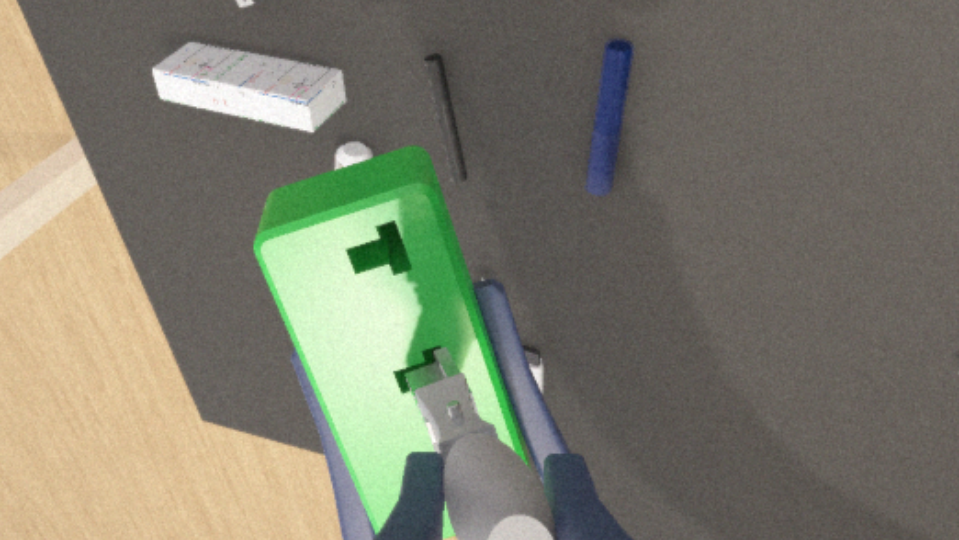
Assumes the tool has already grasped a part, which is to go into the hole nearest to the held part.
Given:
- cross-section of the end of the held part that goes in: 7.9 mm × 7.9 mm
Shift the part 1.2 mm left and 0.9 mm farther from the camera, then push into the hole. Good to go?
No. Swing the part's rear end 9 degrees left and 6 degrees farther from the camera, pivoting on its tip. Then make that move, and push it straight in.
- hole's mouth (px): (422, 375)
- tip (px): (429, 374)
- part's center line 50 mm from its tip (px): (509, 534)
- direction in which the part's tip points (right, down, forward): [-0.20, -0.29, 0.93]
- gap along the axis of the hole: 1.4 mm
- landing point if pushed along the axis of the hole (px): (429, 370)
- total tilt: 11 degrees
